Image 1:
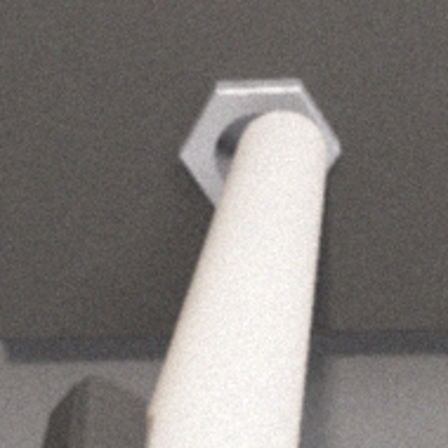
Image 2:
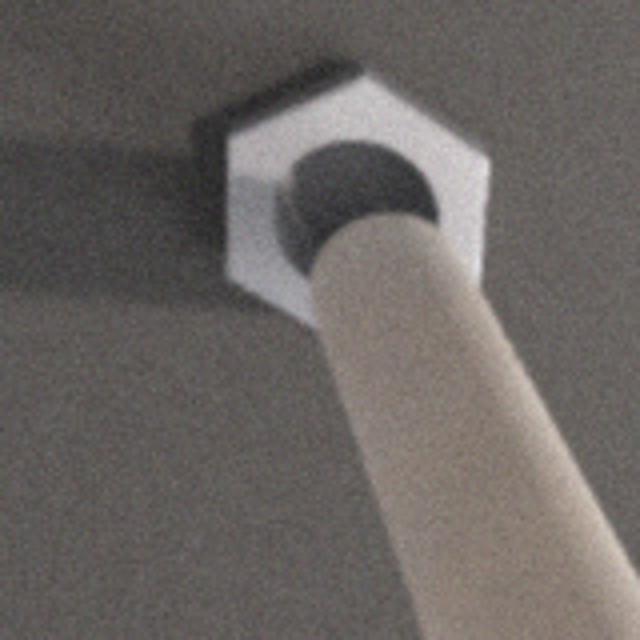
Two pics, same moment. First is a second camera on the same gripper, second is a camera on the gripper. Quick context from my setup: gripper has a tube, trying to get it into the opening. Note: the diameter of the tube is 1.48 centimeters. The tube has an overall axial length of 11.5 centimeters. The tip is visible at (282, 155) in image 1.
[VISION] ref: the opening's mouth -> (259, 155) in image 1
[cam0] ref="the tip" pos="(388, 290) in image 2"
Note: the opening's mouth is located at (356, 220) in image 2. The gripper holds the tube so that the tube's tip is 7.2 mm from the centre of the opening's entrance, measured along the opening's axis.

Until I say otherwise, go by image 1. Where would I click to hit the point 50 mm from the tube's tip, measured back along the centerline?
(258, 265)
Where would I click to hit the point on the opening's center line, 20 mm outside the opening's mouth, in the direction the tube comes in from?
(260, 208)
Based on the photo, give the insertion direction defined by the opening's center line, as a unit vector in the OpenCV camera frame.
[0.04, -0.52, 0.85]
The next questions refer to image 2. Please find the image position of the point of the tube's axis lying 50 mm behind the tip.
(492, 523)
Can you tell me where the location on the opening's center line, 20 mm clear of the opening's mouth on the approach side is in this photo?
(355, 308)
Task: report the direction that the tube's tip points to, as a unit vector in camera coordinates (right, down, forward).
[-0.27, -0.49, 0.83]
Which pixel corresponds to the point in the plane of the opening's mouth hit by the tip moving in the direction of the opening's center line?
(388, 259)
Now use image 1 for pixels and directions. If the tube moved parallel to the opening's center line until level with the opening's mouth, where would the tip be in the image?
(281, 137)
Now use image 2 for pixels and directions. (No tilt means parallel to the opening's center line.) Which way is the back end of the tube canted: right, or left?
It's canted right.
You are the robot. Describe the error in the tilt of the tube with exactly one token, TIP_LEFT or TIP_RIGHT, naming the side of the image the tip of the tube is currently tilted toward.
TIP_LEFT
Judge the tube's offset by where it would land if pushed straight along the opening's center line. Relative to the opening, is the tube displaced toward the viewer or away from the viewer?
Away from the viewer
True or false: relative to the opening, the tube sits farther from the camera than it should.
True
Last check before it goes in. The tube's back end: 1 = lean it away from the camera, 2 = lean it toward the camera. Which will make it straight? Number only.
1
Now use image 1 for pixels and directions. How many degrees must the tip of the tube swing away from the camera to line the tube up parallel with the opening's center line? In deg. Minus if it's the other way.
-8.2
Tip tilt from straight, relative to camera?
8.2° away from the camera.
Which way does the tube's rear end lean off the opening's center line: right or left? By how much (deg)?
left, 4.4°
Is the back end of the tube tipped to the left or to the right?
left
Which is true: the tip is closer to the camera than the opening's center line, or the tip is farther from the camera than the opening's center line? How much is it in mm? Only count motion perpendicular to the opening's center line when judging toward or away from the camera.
closer, 3.2 mm
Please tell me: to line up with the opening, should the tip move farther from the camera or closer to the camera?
farther
